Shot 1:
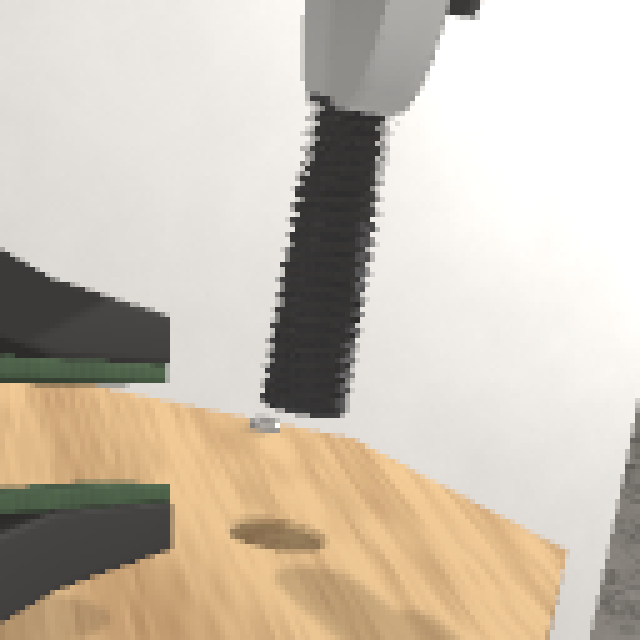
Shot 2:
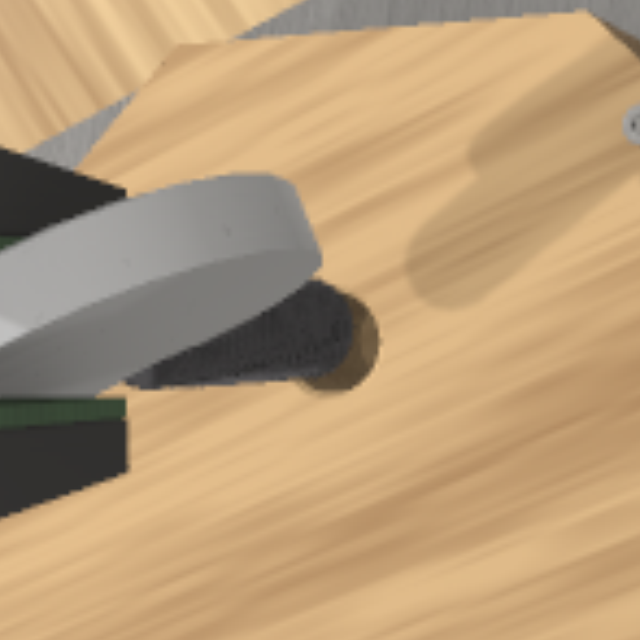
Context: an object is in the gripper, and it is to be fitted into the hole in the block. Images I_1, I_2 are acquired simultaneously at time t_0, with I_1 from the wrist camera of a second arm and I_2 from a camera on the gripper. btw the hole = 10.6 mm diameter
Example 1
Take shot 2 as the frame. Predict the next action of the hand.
Swing the object's rear end 3 deg nearer to the camera, pivoting on its leading end. Move the object 1.5 mm toward the bottom of the picture and 4.1 mm further from the camera. Then push it straight in.
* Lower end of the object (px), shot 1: [302, 407]
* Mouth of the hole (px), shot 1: [276, 534]
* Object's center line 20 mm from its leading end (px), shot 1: [333, 223]
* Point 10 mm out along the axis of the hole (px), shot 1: [289, 448]
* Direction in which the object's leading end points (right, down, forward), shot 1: [-0.16, 0.97, 0.20]
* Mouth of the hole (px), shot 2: [330, 342]
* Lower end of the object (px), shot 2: [309, 328]
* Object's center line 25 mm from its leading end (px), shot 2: [188, 329]
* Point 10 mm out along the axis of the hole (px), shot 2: [293, 343]
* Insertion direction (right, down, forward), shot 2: [0.40, 0.00, 0.92]
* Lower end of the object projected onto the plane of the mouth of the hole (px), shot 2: [366, 327]
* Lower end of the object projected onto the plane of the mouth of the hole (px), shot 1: [280, 546]
